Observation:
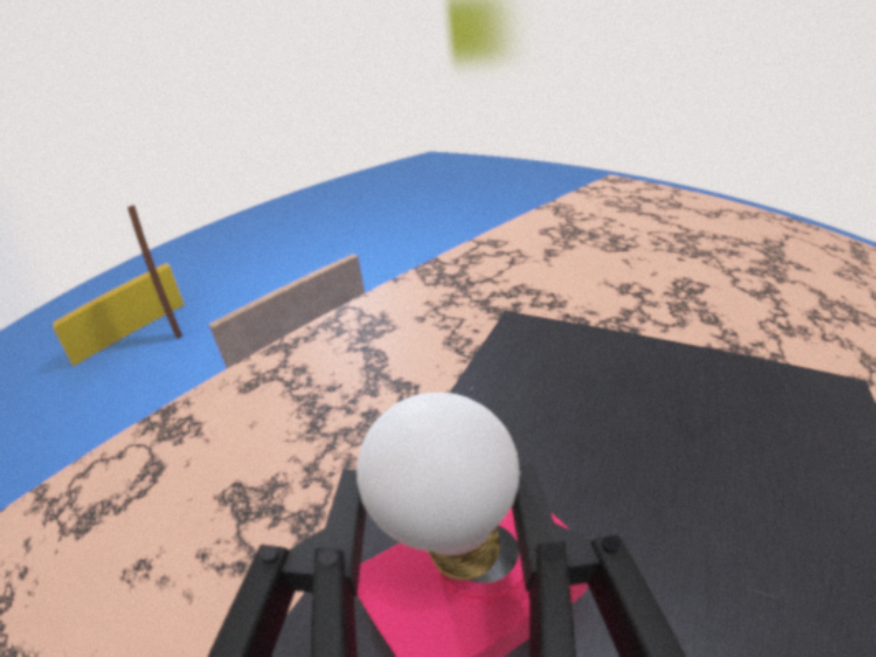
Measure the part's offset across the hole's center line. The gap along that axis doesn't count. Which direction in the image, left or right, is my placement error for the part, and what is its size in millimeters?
Left, 6.4 mm
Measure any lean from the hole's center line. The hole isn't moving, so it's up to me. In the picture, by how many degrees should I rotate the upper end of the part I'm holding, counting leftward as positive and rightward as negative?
-6°
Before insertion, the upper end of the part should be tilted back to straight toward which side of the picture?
Right
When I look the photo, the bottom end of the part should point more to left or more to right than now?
left
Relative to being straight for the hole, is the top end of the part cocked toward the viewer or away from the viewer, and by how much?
Toward the viewer, 4°
